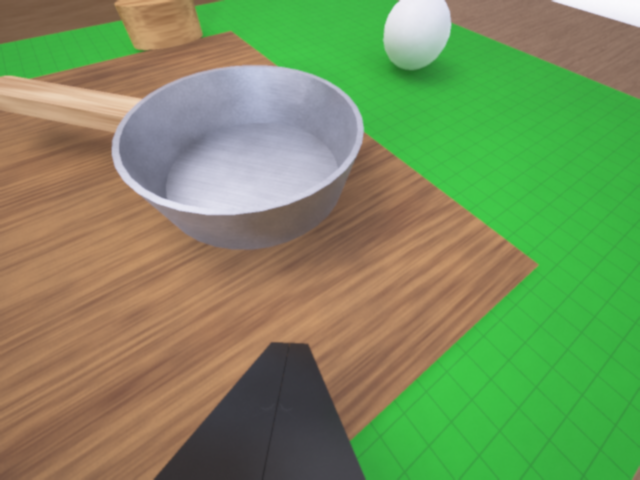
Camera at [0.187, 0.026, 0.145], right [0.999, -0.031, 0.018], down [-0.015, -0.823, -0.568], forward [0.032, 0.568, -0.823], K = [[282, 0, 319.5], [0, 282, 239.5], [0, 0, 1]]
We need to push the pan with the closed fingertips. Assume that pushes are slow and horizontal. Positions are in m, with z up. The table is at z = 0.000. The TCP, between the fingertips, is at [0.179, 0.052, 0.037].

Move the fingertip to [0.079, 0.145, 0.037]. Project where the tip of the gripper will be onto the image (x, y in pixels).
[109, 175]

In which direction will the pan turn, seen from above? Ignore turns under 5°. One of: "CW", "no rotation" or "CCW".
no rotation
